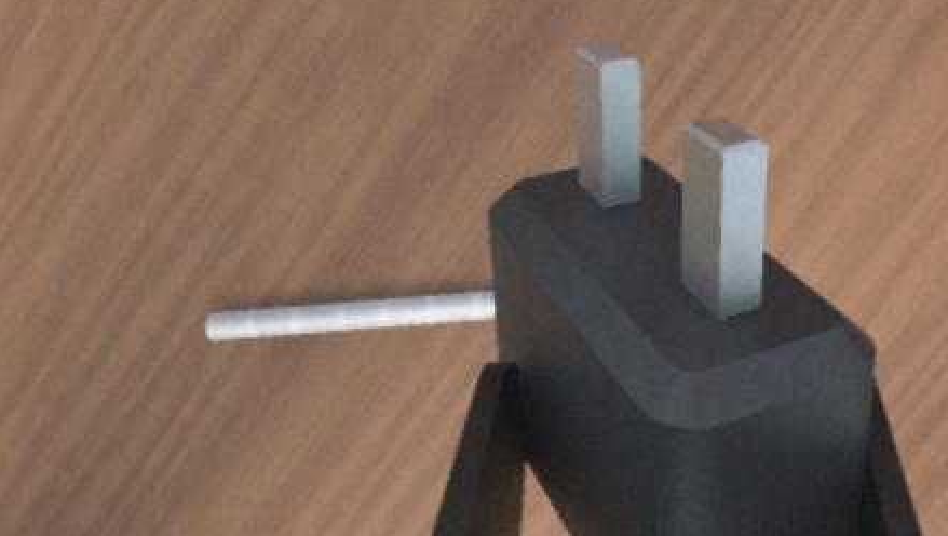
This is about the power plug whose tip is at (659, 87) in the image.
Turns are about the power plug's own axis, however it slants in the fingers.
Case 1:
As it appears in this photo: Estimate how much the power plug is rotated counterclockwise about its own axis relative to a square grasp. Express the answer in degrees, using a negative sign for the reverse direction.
29
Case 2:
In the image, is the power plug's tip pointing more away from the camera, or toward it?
toward
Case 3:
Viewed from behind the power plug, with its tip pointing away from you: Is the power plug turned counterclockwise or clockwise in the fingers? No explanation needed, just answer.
clockwise
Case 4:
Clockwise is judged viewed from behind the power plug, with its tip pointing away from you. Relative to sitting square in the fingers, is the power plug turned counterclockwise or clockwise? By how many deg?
clockwise, 29°
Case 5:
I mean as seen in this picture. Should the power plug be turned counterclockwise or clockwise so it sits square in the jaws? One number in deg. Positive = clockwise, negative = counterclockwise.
29
